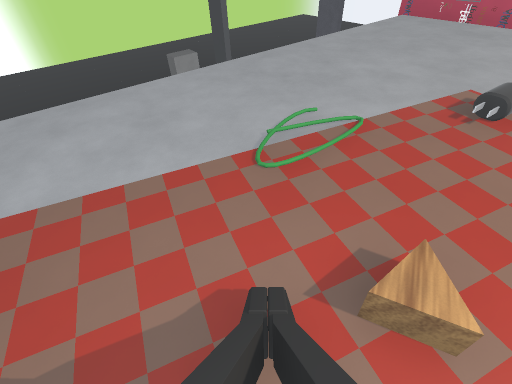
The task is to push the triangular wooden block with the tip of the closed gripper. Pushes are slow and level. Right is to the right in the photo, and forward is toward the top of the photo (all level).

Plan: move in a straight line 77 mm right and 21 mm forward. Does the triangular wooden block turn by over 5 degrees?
Yes

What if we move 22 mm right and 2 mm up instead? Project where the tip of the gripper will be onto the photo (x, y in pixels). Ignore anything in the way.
(312, 304)
